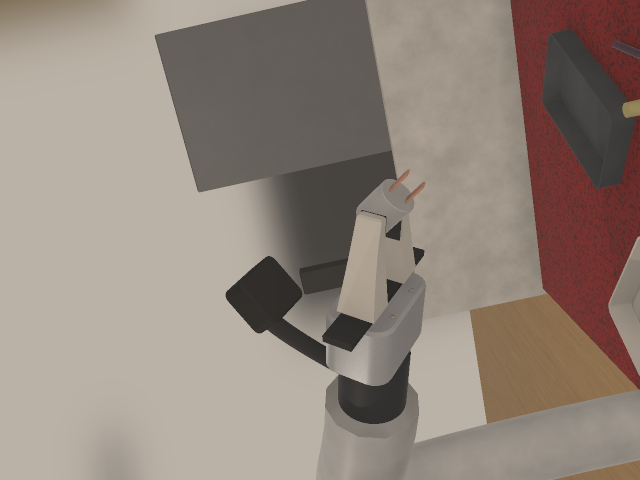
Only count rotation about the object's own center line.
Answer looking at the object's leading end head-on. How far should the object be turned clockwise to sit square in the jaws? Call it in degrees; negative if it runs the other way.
12.6

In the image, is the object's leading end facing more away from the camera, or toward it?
Toward

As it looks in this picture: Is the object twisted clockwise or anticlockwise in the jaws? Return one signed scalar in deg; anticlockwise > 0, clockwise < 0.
12.6

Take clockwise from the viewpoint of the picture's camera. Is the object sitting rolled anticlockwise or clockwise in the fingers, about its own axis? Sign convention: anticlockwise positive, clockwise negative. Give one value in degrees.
12.6
